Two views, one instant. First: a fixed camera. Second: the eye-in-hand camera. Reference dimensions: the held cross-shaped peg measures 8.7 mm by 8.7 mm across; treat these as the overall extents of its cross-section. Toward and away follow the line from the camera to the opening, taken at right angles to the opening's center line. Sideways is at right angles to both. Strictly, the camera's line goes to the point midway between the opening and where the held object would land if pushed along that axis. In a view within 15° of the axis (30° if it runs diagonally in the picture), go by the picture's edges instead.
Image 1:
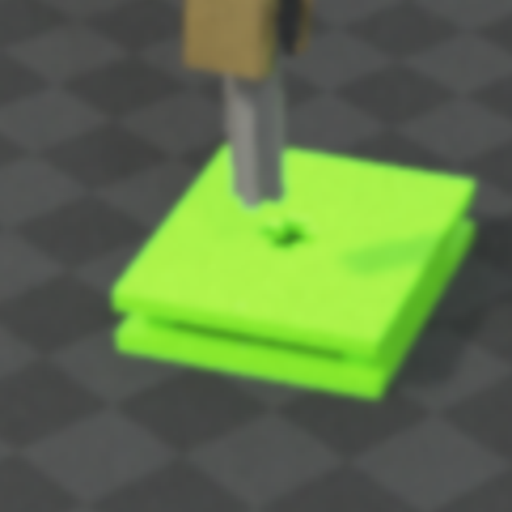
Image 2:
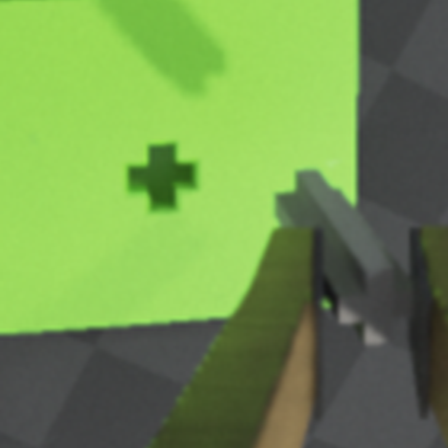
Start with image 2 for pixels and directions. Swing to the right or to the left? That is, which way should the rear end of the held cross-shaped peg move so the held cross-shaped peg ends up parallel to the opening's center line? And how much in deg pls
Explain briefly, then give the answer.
Tip at (306, 200)
30 mm back along its center line: (369, 292)
If it were straight, that would be at (369, 292)
The difference has a component of 0.0 px to the left
At about 9.16 px/mm, that's 0.0 / 9.16 = 0.0 mm
Its rear end leans asin(0.0 / 30) = 0° that way
Final answer: 0 degrees
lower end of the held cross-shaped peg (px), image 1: (259, 196)
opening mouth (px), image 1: (289, 232)
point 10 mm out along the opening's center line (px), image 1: (287, 182)
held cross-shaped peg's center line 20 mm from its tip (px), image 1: (253, 88)
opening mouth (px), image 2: (162, 177)
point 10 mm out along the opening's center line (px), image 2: (173, 203)
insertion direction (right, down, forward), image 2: [-0.23, -0.19, 0.95]
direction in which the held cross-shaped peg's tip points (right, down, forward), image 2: [-0.23, -0.19, 0.95]
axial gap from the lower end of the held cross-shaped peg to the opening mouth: 16.7 mm
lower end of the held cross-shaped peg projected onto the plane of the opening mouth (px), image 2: (278, 159)
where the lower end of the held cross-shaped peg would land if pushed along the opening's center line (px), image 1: (263, 282)
